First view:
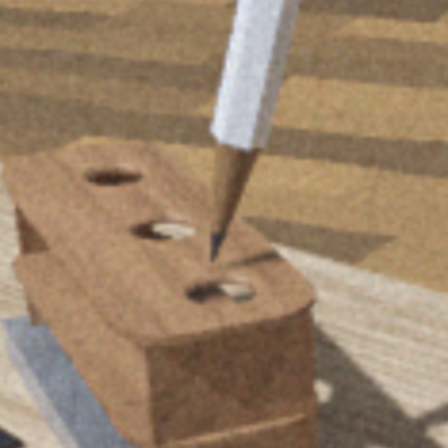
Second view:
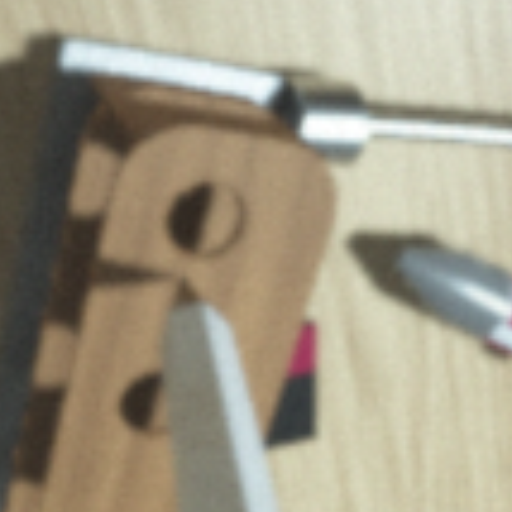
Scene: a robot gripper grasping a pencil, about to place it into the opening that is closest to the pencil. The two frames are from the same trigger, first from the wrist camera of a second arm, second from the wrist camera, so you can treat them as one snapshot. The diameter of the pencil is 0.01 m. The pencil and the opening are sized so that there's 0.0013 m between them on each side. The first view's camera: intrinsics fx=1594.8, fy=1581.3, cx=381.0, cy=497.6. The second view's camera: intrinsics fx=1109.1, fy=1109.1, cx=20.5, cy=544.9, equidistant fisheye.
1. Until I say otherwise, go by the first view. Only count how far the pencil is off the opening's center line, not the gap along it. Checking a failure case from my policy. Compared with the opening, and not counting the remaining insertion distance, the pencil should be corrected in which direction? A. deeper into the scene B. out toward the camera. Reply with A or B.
B

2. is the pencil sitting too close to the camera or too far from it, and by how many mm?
too far from the camera, 9.8 mm

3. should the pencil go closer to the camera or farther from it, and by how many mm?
closer to the camera, 9.8 mm

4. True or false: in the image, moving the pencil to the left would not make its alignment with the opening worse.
False

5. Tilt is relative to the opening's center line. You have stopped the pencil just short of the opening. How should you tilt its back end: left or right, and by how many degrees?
Left, 15°

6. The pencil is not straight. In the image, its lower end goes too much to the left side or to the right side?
left
